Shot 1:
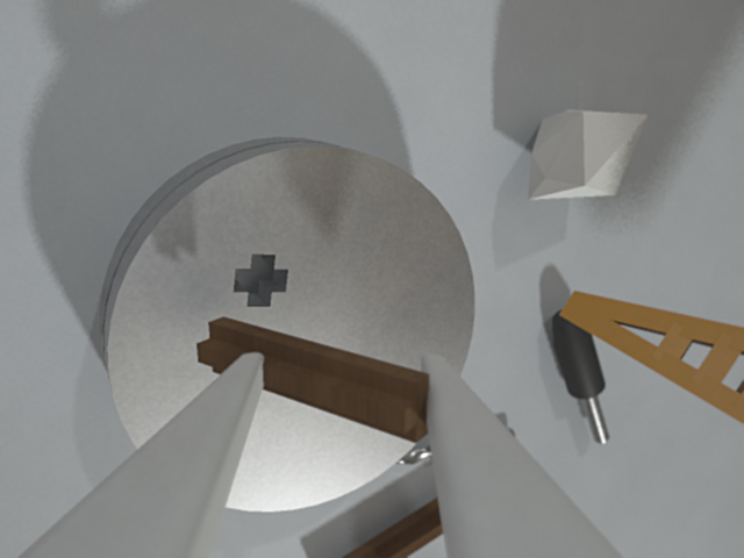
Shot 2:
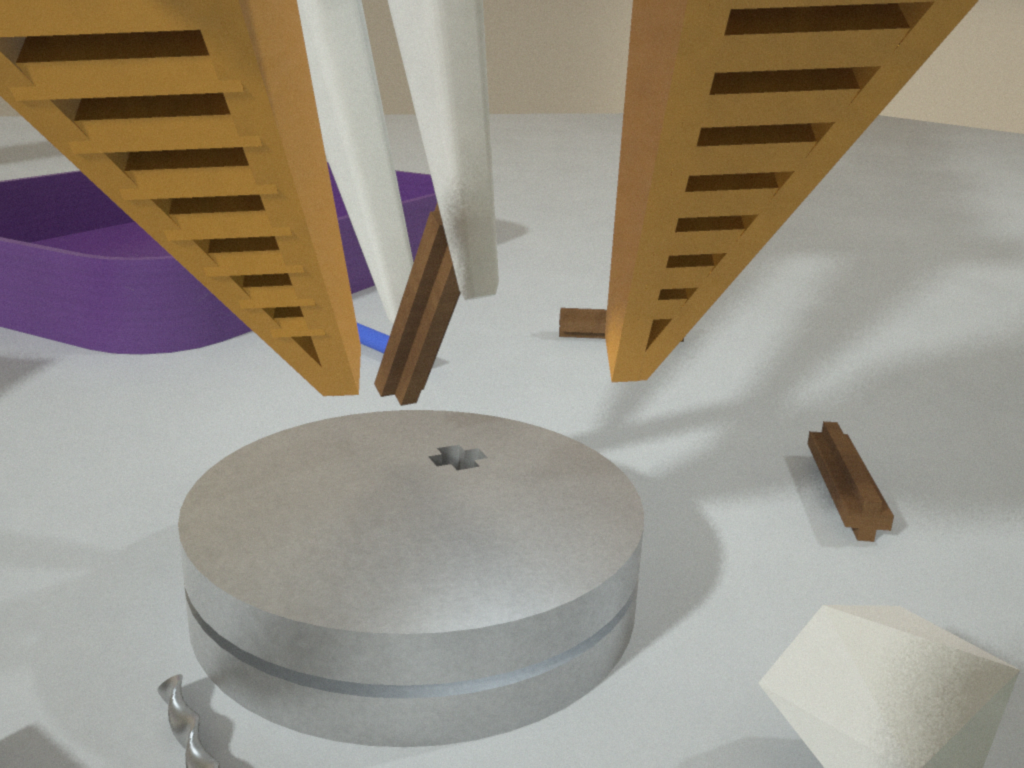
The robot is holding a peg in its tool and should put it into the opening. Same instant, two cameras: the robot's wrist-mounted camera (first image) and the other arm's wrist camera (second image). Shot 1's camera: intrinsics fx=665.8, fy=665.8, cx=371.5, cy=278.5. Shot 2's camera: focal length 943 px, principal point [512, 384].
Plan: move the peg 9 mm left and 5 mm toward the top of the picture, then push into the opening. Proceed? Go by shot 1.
Not yet. That move goes the wrong way. Swing the peg's tail end 29° left, pivoting on its tip. Turn it 8° clockwise, as seen from its tail end. Shift the peg 9 mm right and 5 mm toward the top of the picture. Then guide it straight in.
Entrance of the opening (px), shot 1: [261, 280]
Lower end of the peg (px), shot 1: [218, 344]
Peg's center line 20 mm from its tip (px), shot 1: [326, 378]
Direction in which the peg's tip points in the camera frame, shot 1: [-0.81, -0.16, 0.56]
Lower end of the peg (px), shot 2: [399, 386]
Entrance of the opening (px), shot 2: [458, 457]
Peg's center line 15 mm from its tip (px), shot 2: [423, 319]
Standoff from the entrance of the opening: 10 mm
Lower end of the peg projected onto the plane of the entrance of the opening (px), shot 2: [399, 442]
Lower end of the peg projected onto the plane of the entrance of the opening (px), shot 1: [203, 321]
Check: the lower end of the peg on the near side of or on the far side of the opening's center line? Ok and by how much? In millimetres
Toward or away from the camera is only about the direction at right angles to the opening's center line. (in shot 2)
6 mm to the far side
